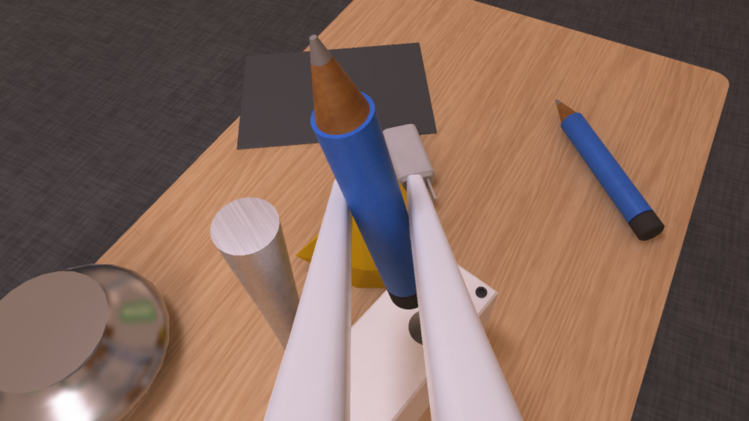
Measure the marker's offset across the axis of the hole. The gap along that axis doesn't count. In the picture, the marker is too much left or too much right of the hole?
Too much left

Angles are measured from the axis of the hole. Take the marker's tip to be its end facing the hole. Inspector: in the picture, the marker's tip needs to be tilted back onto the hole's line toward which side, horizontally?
Left
